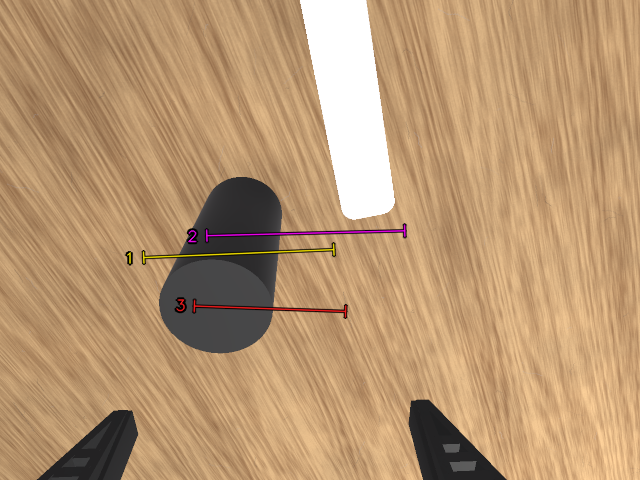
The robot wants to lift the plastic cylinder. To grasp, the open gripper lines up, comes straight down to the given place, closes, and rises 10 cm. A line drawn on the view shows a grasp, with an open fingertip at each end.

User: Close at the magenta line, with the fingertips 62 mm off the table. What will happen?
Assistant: A finger hits the plastic cylinder on the way in.
